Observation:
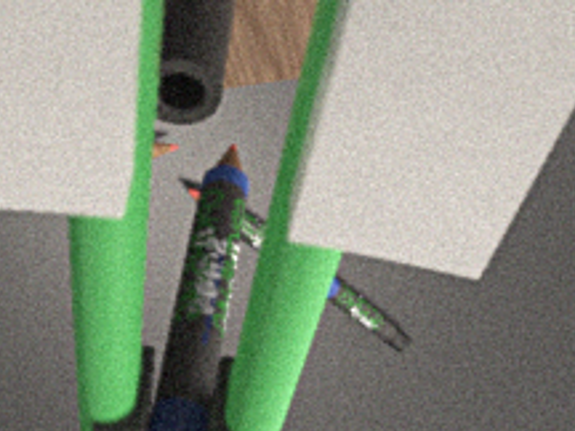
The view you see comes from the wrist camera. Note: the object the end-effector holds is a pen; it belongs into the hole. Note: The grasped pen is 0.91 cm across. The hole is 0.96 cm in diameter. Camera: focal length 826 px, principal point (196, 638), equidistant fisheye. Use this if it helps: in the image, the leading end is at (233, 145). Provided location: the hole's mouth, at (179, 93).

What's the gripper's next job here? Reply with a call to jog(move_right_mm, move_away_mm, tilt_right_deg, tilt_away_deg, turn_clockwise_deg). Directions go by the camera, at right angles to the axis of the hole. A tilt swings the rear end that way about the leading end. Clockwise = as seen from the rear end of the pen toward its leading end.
jog(-12.4, -6.6, 2, 0, 0)
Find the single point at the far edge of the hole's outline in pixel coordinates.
(176, 111)
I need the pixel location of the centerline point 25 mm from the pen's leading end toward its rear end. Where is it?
(217, 225)
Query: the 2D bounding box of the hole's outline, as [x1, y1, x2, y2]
[155, 74, 203, 111]
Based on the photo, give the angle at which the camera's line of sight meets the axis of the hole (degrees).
35
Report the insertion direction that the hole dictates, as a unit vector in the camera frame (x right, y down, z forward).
[0.10, -0.95, 0.30]
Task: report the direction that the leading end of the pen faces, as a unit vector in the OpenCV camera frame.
[0.14, -0.94, 0.30]
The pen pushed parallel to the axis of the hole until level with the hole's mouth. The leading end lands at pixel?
(235, 126)
